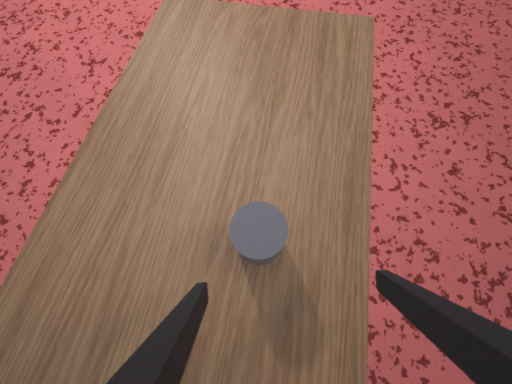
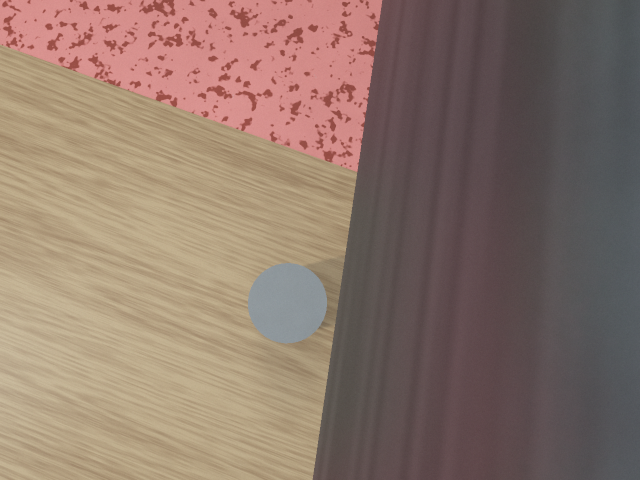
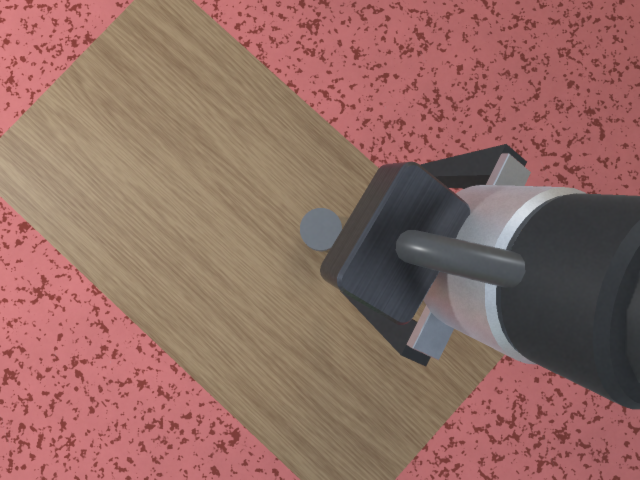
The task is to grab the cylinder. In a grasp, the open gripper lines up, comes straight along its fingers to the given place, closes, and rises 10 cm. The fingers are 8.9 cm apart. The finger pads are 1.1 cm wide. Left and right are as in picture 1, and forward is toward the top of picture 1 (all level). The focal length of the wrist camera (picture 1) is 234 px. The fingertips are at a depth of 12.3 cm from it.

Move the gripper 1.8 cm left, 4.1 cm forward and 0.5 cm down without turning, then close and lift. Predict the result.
It's held firmly, and lifts cleanly.

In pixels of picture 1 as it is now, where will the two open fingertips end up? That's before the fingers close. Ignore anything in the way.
(185, 218) and (328, 208)

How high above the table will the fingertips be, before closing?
3.5 cm

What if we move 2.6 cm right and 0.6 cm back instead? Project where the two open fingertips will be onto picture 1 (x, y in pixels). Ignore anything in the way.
(257, 302) and (428, 290)

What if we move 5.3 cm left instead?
(108, 290) and (275, 279)

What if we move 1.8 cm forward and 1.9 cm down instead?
(215, 260) and (356, 250)

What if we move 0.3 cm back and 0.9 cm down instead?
(210, 297) and (369, 286)
